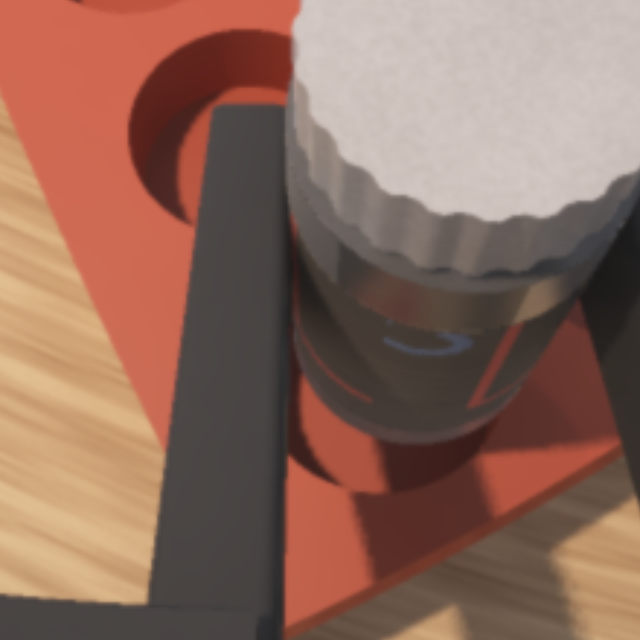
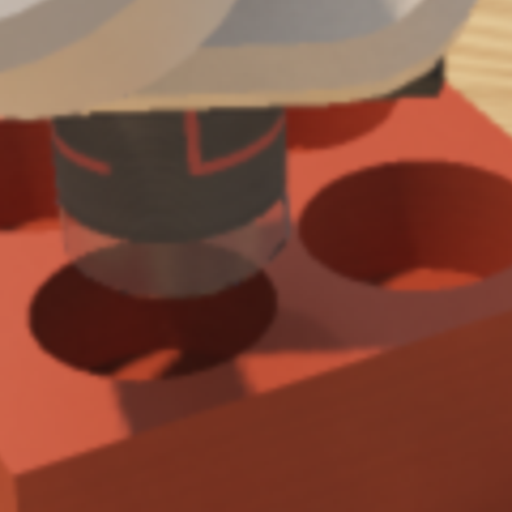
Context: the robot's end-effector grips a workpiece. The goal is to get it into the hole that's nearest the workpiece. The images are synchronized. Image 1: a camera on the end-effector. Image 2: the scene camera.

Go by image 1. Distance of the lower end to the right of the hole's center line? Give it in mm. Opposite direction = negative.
3.1
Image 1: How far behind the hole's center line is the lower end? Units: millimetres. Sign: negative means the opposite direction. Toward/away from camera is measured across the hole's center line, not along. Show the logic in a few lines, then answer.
Image 1: lower end at [414, 331], hole at [381, 370]
Image 2: lower end at [177, 242], hole at [152, 306]
Let g be the gap along the axis, d the offset away from image 1's camera, and s the offset to the right in image 1
s ≈ 3.1 mm
In image 1 it looks 6.1 mm out along the axis: 0.26 g + 0.97 d - 0.03 s = 6.1
In image 2 it looks 8.8 mm out along the axis: 0.83 g + 0.52 d - 0.2 s = 8.8
Solving: g = 8.8 mm, d = 4.0 mm
Answer: 4.0
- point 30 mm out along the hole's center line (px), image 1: [395, 307]
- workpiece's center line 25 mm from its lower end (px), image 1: [430, 272]
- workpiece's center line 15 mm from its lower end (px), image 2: [170, 152]
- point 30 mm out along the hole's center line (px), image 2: [136, 126]
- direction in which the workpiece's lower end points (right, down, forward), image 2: [0.07, 0.86, 0.50]
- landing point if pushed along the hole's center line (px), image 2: [181, 293]
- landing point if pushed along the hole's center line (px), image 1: [409, 348]
